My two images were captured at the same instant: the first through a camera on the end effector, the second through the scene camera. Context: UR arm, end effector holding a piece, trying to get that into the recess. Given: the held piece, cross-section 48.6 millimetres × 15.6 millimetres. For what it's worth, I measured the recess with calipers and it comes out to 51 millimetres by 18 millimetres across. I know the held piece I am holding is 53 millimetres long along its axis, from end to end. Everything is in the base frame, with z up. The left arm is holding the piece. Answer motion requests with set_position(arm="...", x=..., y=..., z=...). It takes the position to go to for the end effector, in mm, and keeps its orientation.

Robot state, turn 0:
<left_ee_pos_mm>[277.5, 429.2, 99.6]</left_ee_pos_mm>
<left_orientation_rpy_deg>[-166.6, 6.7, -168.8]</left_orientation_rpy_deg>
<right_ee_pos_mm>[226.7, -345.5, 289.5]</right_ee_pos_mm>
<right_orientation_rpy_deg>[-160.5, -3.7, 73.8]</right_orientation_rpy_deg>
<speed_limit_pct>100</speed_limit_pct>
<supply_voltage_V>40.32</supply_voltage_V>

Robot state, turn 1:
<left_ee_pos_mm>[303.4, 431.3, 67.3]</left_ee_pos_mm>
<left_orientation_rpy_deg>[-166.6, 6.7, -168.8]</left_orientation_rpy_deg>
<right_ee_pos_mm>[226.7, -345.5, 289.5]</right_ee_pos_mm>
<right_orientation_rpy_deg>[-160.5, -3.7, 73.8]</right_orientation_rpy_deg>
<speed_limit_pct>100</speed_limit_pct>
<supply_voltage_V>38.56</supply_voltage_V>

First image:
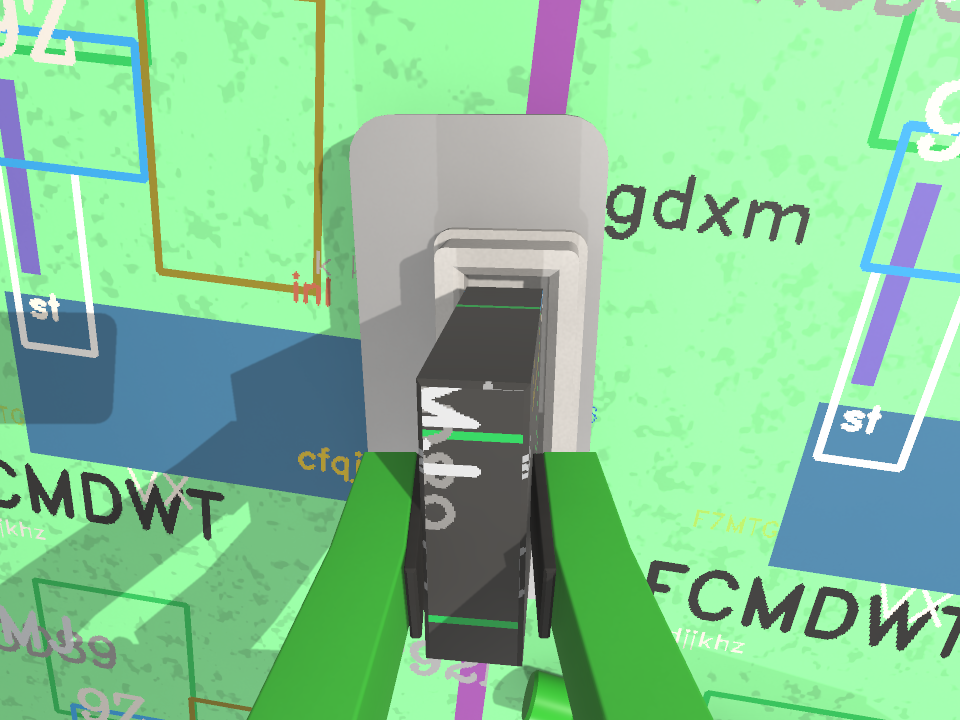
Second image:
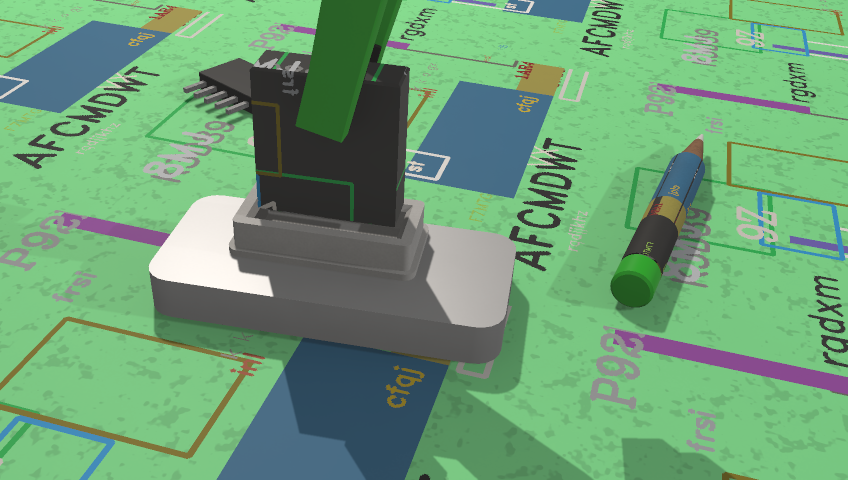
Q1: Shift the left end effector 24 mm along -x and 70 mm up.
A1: set_position(arm="left", x=279.4, y=431.3, z=137.3)
